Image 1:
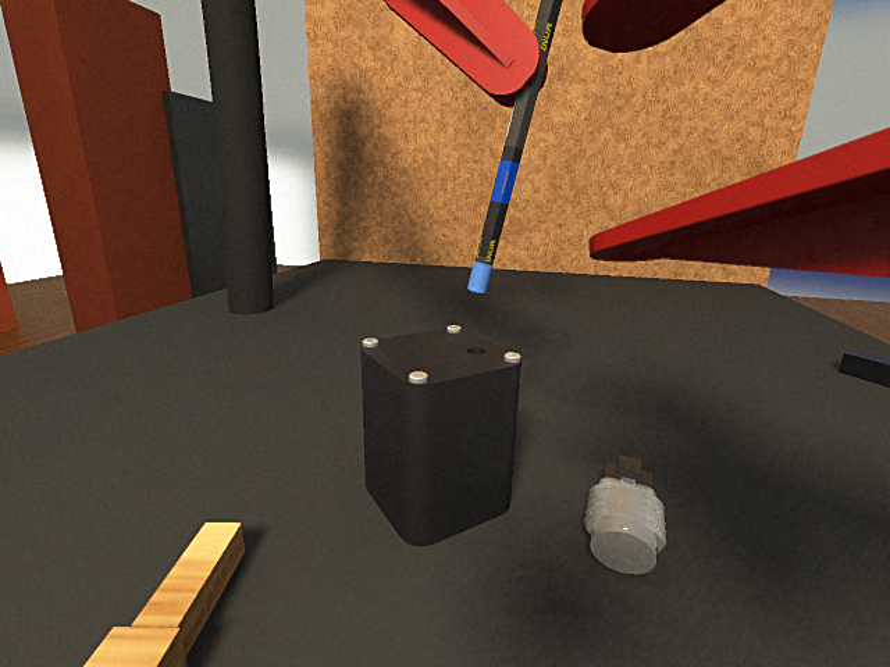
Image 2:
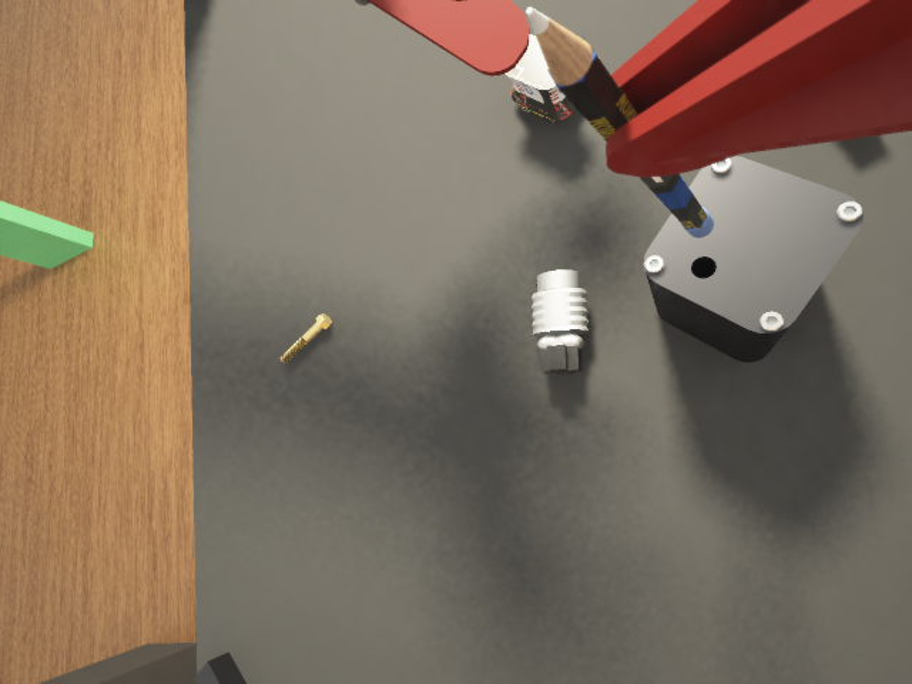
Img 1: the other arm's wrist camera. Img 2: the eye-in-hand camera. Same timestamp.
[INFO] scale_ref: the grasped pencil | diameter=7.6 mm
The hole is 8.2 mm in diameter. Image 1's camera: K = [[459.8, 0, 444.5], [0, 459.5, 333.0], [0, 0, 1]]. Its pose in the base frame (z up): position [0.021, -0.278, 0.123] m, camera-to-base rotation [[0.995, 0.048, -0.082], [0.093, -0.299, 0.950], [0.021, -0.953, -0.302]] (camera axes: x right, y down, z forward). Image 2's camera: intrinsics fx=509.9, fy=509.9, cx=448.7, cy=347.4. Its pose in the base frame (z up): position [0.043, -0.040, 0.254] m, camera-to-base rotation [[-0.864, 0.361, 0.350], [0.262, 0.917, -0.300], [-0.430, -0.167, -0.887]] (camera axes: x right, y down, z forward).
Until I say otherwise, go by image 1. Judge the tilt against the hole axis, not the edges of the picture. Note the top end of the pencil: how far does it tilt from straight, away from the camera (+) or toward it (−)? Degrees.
3°
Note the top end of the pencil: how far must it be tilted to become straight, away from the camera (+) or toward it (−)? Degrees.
-3°
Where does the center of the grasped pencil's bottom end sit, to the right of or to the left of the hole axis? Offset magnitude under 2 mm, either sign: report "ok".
ok
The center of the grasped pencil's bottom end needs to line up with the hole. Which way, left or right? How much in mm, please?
1 mm right
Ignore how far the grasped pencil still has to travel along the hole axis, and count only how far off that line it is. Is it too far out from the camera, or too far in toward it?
Too far in toward the camera, 5 mm.
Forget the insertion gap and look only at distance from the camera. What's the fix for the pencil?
Move it away from the camera.
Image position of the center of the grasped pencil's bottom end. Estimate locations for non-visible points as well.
(476, 292)
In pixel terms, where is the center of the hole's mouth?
(476, 351)
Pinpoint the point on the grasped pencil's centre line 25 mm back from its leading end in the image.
(492, 228)
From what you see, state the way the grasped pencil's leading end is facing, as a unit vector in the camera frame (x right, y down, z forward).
[-0.23, 0.94, 0.25]
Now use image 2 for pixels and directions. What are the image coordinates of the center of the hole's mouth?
(703, 267)
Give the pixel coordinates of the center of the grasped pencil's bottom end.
(701, 226)
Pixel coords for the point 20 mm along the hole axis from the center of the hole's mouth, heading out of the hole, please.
(704, 248)
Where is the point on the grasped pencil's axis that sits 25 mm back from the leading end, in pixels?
(684, 205)
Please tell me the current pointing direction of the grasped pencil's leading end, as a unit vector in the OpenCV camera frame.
[0.58, 0.03, 0.81]
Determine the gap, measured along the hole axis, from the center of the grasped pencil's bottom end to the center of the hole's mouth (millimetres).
26
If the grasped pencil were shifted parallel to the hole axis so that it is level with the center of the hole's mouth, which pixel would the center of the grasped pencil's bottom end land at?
(700, 253)
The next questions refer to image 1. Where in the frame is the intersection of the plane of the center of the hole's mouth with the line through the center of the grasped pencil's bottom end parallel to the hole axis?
(473, 355)
